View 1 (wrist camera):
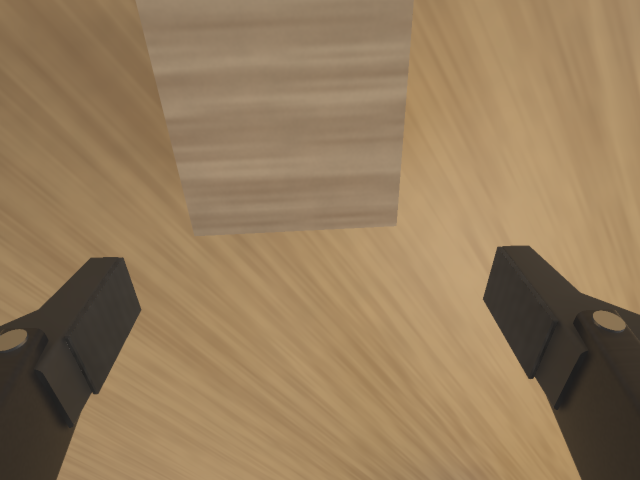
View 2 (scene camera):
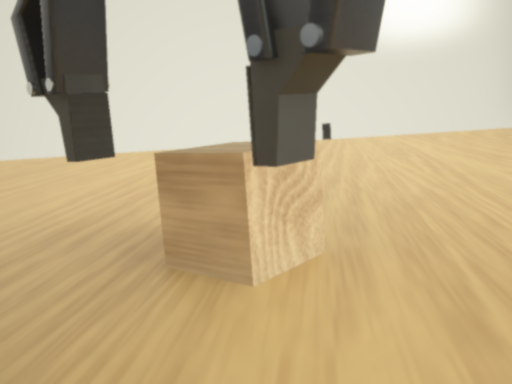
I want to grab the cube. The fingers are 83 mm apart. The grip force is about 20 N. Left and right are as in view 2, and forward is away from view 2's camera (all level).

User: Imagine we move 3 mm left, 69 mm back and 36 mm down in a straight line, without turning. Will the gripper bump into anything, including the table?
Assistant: No
